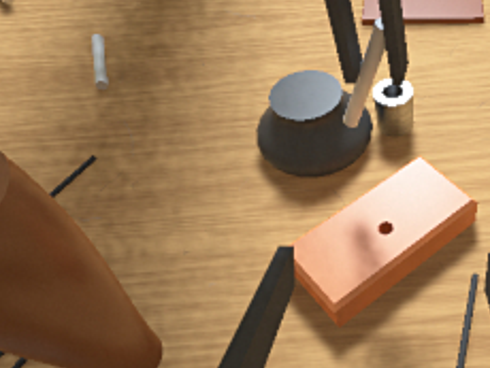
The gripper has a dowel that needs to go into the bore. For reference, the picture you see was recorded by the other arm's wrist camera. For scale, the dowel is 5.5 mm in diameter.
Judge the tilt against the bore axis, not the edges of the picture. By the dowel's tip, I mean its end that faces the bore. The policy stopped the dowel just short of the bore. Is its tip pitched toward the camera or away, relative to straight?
Its tip is pitched away from the camera.
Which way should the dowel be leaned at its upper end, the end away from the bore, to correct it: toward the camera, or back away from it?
Back away from it
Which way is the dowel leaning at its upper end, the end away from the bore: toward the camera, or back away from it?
Toward the camera
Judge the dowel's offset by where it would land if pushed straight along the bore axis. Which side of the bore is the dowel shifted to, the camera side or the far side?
The far side, 29.2 mm.
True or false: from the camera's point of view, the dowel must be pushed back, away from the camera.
False
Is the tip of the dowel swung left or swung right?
It's swung left.
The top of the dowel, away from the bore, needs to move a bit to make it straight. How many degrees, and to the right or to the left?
20° to the left
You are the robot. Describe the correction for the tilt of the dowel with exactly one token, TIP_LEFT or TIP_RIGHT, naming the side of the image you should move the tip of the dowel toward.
TIP_RIGHT
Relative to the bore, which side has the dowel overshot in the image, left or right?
Left
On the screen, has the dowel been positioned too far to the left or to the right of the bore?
It has been positioned too far to the left.
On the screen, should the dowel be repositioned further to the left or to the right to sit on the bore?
It should be repositioned further to the right.
